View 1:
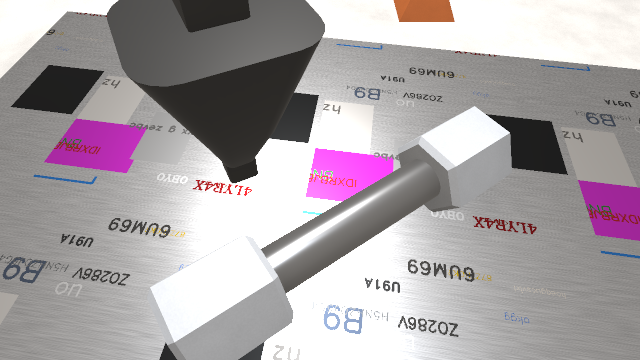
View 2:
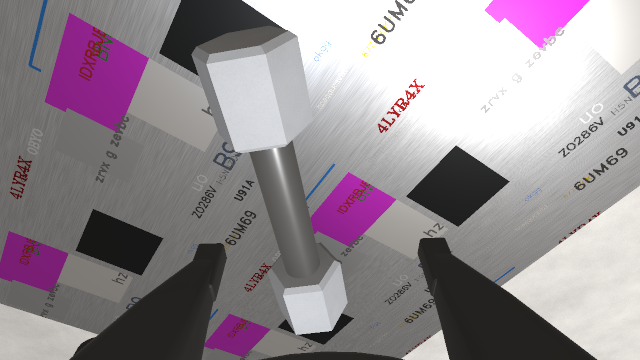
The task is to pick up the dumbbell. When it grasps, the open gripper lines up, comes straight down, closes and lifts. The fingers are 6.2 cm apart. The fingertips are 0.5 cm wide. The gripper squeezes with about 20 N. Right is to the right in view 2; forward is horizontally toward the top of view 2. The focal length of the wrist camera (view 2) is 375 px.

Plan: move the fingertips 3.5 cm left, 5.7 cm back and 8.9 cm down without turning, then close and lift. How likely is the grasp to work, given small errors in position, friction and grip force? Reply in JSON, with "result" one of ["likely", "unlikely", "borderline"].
{"result": "borderline"}

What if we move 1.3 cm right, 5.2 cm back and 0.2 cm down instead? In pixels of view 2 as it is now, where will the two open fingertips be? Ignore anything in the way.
(277, 340) and (431, 336)

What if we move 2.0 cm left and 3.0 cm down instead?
(190, 196) and (350, 192)
